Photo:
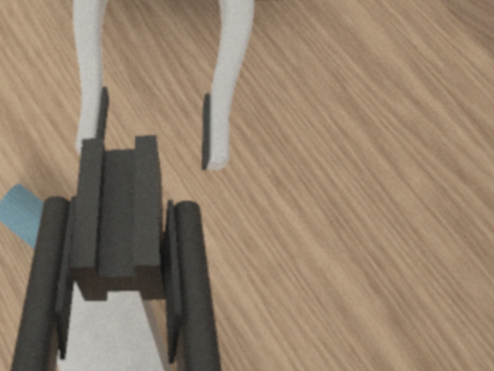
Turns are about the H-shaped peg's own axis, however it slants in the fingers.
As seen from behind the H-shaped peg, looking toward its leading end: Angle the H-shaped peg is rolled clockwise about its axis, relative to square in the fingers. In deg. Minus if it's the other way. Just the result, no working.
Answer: -8
